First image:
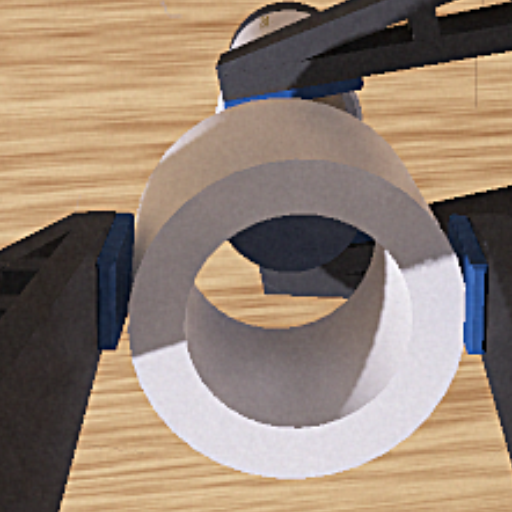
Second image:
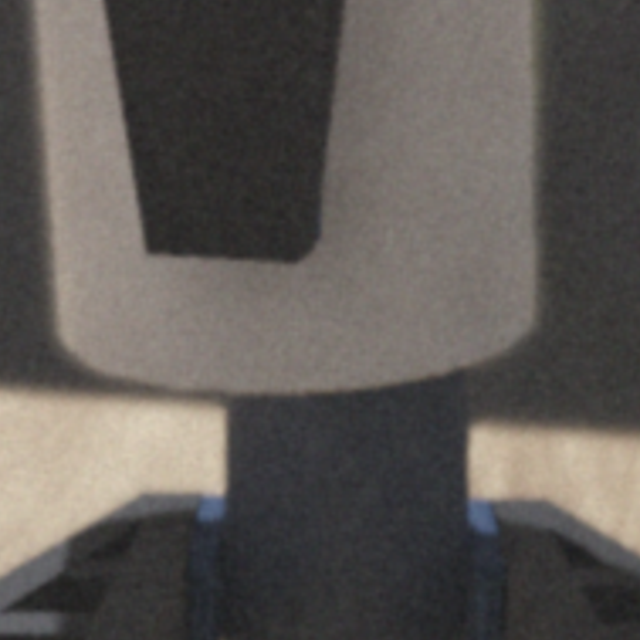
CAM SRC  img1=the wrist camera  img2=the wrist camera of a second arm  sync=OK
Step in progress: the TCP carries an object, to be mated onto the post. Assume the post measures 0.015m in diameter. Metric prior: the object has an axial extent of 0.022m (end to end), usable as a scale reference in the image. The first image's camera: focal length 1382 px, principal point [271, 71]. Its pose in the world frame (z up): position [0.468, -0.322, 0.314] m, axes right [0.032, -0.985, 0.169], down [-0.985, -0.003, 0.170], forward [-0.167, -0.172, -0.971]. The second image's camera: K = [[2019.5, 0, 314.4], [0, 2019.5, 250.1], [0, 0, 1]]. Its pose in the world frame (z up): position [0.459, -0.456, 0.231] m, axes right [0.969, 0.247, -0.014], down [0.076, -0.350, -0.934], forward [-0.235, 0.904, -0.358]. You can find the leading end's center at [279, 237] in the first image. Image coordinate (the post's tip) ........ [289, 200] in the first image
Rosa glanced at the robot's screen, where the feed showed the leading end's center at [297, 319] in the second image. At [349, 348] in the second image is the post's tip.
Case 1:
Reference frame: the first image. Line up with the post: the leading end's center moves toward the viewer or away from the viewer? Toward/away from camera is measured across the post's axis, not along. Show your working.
The first image: leading end at [279, 237], post at [289, 200]
The second image: leading end at [297, 319], post at [349, 348]
Let g be the gap along the axis, d the offset away from the first image's camera, and s the offset to the right in the first image
s ≈ -1.0 mm
In the first image it looks 3.6 mm out along the axis: 0.27 g + 0.96 d + 0.01 s = 3.6
In the second image it looks 1.7 mm out along the axis: 0.97 g + 0.05 d - 0.23 s = 1.7
Solving: g = 1.3 mm, d = 3.4 mm
So: toward
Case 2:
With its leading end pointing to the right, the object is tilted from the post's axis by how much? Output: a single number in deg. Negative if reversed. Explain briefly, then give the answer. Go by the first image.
Leading end at [279, 237]
20 mm back along its center line: [297, 315]
If it were straight, that would be at [278, 308]
The difference has a component of 18.6 px to the right
At about 11.71 px/mm, that's 18.6 / 11.71 = 1.6 mm
Its tail end leans asin(1.6 / 20) = 5° that way, so its leading end points to the left
So: -5
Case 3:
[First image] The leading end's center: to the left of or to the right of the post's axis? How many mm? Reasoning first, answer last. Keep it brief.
Leading end at [279, 237], post at [289, 200]
Gap along the axis ≈ 1.4 mm
Pushed straight on, it lands at [279, 233]
Its miss has a component of 10.2 px to the left
Scale that way ≈ 9.97 px/mm
Offset = 10.2 / 9.97 = 1.0 mm
So: left, 1.0 mm
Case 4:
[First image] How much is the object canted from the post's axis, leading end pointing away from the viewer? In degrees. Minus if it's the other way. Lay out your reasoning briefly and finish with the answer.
Leading end at [279, 237]
20 mm back along its center line: [297, 315]
If it were straight, that would be at [278, 308]
The difference has a component of 8.0 px away from the viewer
At about 11.14 px/mm, that's 8.0 / 11.14 = 0.7 mm
Its tail end leans asin(0.7 / 20) = 2° that way, so its leading end points toward the viewer
So: -2
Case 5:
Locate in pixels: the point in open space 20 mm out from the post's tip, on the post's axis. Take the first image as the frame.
[290, 264]
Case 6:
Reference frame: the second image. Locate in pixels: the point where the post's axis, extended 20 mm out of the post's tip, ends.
[355, 14]
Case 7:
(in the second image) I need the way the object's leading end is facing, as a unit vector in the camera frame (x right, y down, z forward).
[0.04, 0.97, 0.26]
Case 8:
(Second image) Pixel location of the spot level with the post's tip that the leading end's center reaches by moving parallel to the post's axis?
[297, 341]
